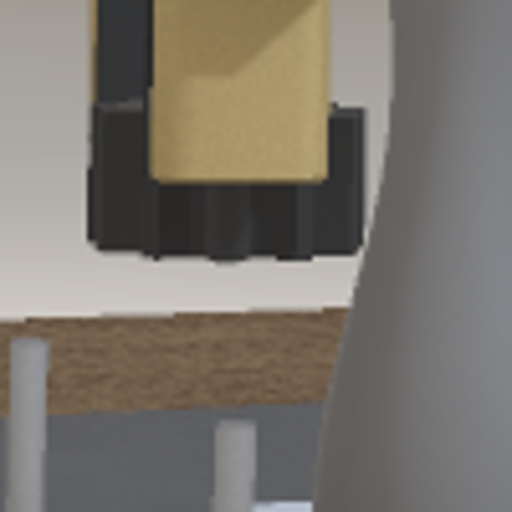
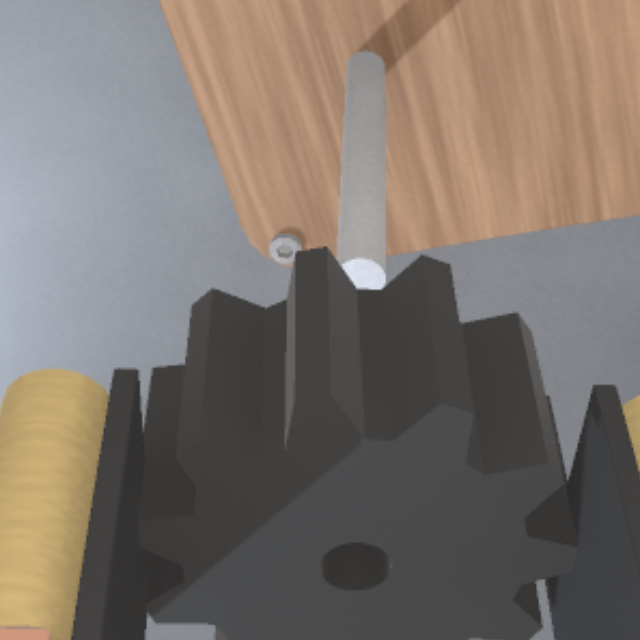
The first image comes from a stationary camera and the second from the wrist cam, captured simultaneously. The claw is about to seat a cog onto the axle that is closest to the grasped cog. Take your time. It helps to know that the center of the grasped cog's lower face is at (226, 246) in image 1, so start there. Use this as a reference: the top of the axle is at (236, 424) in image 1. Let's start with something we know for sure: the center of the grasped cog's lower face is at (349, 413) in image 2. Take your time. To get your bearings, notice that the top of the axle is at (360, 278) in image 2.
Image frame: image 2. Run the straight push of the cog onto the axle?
Not yet. Tilt the cog's rear end 3° to the left, pivoting on its leading end. Move the cog 0.7 mm to the right and 2.4 mm further from the camera. Then guide it straight on.
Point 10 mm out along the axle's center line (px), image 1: (239, 348)
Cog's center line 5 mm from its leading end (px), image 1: (227, 208)
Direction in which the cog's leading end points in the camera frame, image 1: [-0.03, 1.00, 0.07]
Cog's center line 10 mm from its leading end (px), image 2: (352, 494)
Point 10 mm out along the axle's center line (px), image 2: (358, 339)
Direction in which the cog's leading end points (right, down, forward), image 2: [0.00, -0.76, 0.66]
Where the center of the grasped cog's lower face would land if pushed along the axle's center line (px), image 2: (354, 259)
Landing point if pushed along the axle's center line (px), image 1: (219, 425)
